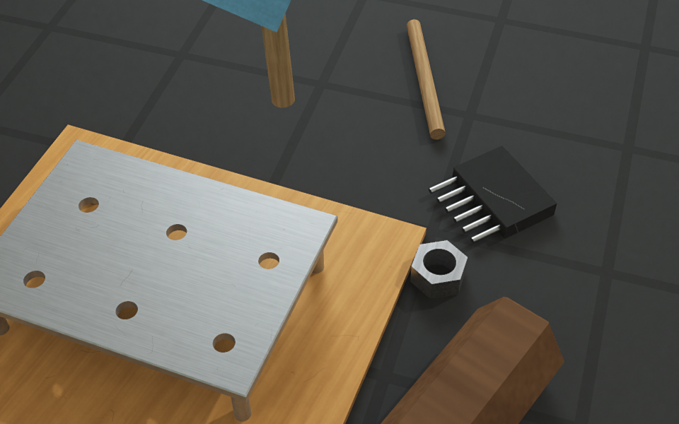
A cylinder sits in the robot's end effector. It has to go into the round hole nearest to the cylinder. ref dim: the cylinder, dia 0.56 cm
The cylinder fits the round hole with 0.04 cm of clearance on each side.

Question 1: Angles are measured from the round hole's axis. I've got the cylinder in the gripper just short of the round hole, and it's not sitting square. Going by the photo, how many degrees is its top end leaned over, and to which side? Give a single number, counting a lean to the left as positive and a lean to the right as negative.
2°
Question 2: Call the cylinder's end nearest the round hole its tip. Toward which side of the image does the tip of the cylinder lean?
Right
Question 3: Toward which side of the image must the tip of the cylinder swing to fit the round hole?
Left
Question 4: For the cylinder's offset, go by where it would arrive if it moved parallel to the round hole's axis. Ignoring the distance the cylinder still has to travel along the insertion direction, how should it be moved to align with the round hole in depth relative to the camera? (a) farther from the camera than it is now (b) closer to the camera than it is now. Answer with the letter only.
a
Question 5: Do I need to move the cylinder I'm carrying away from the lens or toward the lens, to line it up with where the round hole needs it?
I need to move it away from the lens.
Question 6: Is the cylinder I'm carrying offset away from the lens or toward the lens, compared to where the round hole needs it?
It's offset toward the lens.
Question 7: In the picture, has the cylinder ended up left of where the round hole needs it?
No
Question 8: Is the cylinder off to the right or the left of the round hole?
It's off to the right.
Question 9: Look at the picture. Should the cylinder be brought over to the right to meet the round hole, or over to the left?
left
